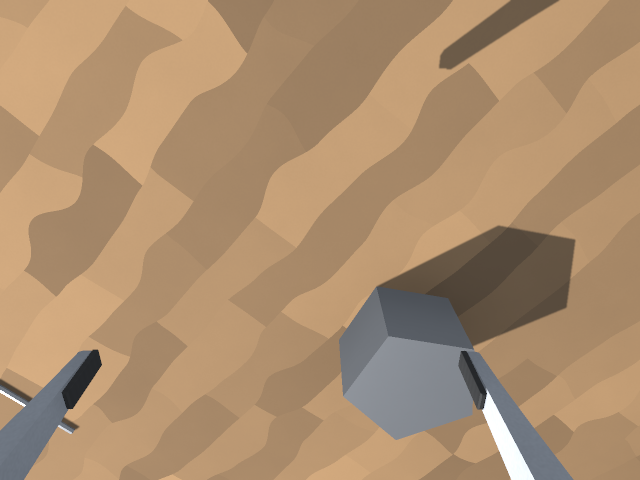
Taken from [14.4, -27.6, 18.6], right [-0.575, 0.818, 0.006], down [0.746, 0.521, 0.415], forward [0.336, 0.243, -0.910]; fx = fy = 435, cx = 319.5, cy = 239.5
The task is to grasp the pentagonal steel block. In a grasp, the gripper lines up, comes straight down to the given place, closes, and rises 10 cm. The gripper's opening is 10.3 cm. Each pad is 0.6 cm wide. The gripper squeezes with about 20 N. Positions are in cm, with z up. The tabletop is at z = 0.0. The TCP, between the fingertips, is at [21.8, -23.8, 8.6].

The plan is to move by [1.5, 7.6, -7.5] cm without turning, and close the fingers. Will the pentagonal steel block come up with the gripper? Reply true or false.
true
